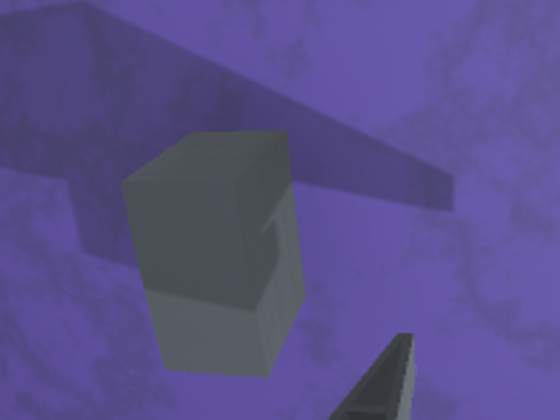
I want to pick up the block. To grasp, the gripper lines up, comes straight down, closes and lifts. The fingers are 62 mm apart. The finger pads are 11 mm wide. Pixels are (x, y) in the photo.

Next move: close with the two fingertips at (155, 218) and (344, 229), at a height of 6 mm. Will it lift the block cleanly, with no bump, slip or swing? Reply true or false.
true
